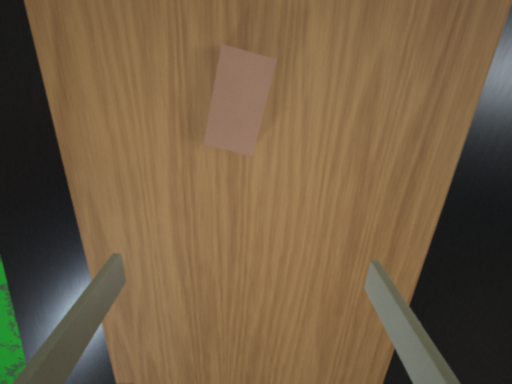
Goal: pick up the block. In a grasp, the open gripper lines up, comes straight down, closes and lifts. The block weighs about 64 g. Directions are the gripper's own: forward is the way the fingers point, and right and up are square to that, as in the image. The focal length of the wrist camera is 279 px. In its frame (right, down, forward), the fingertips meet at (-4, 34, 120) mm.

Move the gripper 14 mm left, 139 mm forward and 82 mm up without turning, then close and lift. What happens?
It's held firmly, and lifts cleanly.

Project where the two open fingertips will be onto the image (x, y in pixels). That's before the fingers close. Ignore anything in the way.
(167, 63) and (302, 69)

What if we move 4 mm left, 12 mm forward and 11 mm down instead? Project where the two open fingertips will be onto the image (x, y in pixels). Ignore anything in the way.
(130, 269) and (344, 275)
